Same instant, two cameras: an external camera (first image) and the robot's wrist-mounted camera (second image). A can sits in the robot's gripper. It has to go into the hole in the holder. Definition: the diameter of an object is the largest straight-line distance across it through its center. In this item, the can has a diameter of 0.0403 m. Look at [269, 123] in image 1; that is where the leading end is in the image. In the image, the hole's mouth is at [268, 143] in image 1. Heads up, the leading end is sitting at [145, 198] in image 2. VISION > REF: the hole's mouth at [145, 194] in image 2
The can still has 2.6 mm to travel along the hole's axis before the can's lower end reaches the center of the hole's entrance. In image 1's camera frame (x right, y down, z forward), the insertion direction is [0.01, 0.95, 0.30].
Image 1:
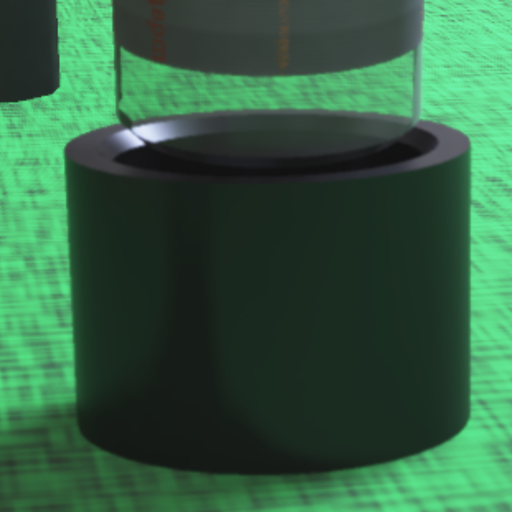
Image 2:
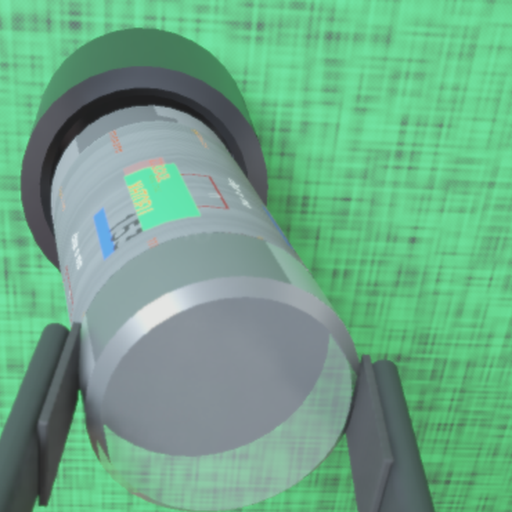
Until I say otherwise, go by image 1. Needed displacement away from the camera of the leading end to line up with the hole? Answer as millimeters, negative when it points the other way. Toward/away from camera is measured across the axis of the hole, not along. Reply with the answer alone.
-0.1
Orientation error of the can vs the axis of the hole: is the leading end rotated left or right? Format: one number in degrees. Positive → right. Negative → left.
-1
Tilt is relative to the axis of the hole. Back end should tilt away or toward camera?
away
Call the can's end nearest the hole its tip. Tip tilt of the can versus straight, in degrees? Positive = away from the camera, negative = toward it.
+8°
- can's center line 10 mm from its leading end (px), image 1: [268, 50]
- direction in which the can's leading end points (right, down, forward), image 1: [-0.01, 0.90, 0.43]
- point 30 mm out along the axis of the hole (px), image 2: [146, 250]
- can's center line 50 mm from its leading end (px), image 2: [186, 304]
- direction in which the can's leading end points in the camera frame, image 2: [-0.19, -0.56, 0.81]
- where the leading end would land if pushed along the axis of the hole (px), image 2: [145, 193]
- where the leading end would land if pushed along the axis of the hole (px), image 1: [269, 143]
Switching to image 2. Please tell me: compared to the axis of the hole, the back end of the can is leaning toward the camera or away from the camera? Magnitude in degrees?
0 degrees
